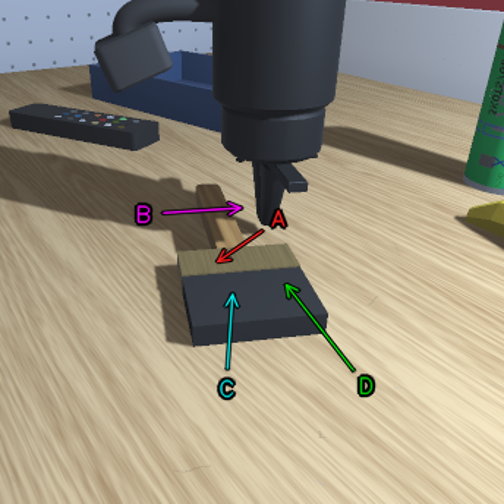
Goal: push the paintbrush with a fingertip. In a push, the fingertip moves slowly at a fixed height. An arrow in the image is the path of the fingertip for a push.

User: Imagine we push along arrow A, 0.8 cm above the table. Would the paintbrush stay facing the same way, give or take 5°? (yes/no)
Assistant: no
